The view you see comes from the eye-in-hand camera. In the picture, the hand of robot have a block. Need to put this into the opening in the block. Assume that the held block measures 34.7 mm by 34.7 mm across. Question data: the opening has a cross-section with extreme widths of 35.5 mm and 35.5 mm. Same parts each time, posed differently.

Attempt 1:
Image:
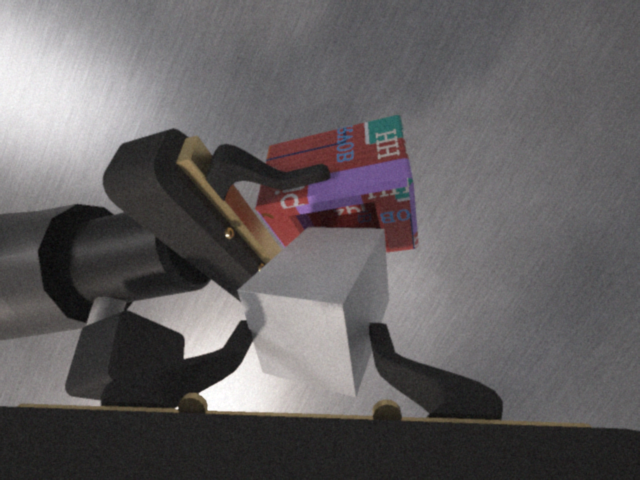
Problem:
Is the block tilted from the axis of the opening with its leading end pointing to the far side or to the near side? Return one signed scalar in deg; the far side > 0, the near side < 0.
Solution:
+29.8
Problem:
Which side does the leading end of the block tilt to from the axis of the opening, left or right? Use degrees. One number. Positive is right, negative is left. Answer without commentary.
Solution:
+19.0
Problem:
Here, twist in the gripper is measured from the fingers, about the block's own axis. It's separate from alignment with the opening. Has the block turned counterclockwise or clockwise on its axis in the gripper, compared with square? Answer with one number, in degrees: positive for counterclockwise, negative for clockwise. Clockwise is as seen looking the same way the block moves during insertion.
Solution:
+8.2
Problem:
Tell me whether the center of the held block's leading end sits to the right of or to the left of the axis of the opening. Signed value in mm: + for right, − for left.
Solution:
+2.4
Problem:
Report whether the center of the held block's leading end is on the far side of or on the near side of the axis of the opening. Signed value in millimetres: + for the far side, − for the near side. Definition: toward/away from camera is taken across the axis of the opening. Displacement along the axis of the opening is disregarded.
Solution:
+1.1
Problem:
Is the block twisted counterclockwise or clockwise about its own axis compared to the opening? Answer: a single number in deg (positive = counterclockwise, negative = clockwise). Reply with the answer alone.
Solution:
-1.9
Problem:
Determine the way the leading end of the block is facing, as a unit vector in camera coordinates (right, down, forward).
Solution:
[0.38, -0.41, 0.83]

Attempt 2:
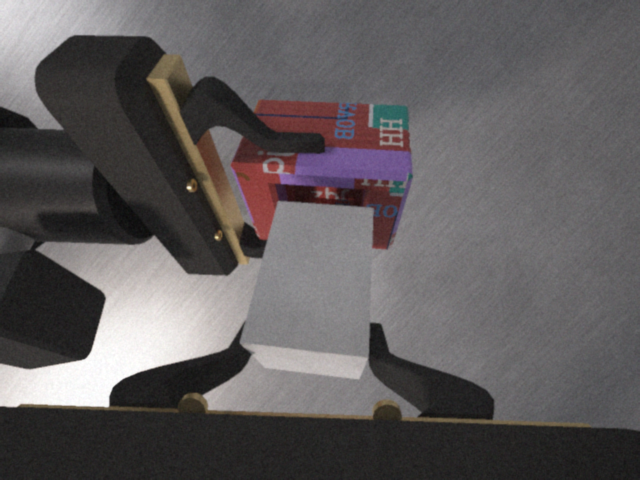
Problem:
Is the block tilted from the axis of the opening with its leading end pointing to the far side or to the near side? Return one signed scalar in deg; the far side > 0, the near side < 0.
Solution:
0.0
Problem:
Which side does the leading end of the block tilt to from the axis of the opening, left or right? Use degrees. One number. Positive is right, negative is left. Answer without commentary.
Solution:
0.0
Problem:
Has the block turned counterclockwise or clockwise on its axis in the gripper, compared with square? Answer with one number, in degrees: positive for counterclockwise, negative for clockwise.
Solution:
0.0
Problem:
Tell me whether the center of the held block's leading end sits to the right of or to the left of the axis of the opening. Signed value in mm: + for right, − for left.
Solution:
+3.3
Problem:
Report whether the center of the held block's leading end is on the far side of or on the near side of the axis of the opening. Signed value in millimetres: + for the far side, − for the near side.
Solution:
-3.1
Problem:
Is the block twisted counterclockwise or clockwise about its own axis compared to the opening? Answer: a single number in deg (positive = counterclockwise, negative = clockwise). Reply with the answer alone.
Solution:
0.0
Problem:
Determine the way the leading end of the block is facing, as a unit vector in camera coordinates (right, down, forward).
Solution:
[0.12, -0.82, 0.56]

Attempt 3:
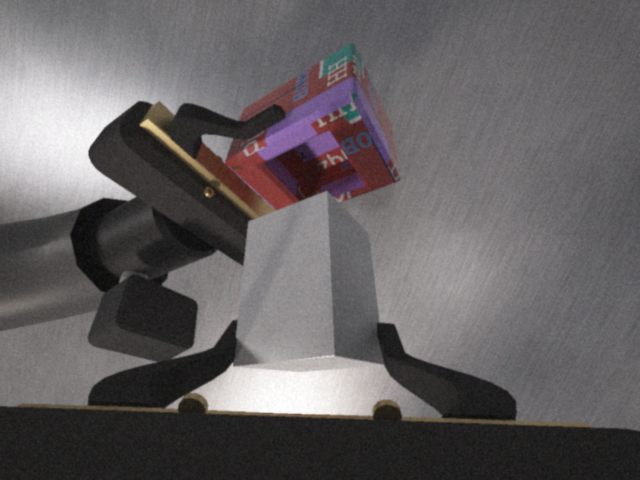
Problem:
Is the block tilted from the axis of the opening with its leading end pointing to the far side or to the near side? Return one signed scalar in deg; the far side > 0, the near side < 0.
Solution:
-6.0
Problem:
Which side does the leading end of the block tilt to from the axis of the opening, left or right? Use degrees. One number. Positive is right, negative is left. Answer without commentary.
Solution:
-4.7
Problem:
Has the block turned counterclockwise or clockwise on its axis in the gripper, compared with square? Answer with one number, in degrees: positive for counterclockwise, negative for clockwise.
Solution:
+29.0
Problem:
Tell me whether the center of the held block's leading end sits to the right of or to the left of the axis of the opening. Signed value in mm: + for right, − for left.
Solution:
+0.2
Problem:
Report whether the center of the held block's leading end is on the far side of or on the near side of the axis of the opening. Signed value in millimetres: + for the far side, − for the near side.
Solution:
-3.4
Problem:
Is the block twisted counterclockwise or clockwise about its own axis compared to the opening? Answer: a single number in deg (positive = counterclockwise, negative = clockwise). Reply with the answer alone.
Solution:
-0.1
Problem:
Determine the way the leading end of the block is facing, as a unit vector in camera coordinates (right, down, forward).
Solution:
[-0.03, -0.88, 0.48]

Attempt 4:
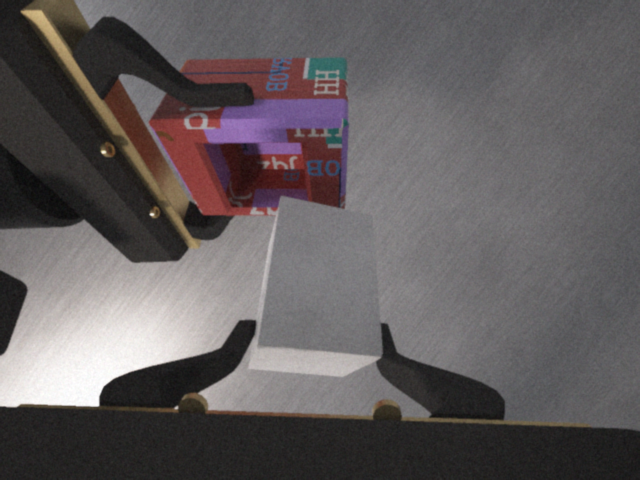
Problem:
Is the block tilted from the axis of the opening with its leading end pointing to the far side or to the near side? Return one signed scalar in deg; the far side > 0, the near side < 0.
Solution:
0.0
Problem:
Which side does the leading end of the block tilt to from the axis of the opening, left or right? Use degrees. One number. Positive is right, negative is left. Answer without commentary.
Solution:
0.0
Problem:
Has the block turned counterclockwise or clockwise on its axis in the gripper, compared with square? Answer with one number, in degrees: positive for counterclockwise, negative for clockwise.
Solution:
-17.6
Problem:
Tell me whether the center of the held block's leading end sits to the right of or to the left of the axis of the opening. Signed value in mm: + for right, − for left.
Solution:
+24.5
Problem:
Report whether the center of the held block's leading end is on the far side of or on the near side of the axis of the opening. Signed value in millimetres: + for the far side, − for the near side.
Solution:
+8.9
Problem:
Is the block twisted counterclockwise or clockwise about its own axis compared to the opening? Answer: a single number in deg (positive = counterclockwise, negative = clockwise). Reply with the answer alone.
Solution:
-17.6
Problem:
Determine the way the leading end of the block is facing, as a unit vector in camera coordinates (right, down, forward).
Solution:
[0.03, -0.82, 0.57]

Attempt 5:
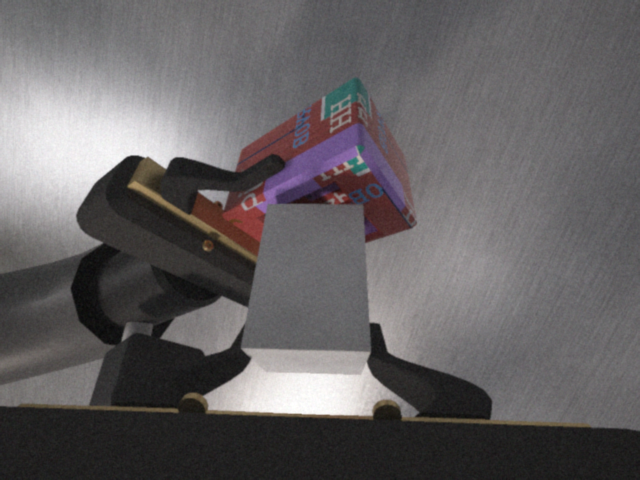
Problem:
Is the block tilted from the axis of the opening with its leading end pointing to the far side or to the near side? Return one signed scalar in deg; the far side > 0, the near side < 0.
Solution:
0.0
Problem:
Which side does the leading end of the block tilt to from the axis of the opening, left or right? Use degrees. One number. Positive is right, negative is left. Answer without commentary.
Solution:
0.0
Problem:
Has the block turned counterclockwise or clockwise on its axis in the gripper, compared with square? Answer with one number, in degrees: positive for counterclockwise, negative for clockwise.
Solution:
0.0
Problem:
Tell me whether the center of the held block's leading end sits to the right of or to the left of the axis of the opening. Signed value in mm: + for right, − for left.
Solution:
-1.8
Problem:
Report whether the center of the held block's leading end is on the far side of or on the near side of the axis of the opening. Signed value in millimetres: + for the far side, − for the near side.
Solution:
-2.5
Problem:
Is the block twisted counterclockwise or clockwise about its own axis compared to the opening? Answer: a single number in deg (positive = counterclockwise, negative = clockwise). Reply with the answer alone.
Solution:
-32.8
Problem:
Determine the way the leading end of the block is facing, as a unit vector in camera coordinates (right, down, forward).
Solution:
[0.03, -0.82, 0.57]
